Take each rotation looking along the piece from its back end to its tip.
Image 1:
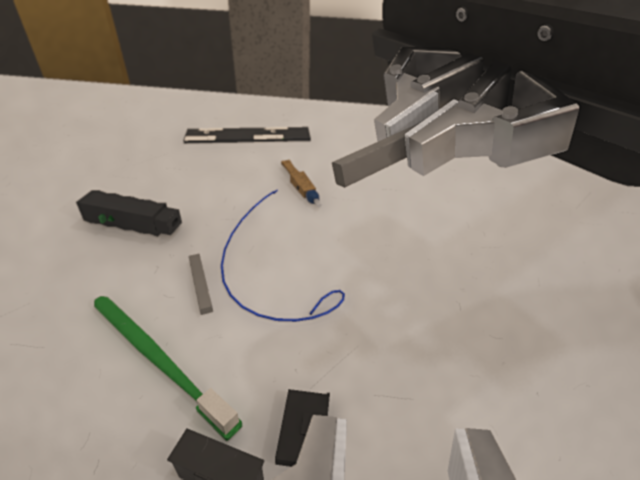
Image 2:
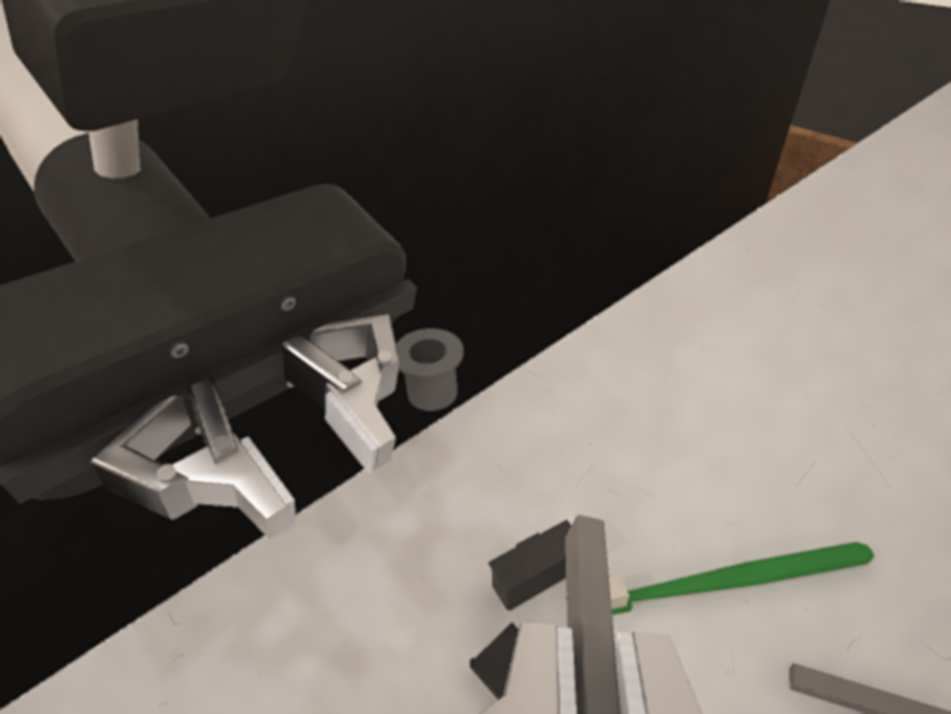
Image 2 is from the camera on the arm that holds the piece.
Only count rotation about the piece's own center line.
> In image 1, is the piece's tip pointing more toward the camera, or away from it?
Toward

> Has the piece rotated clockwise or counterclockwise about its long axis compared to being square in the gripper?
Clockwise
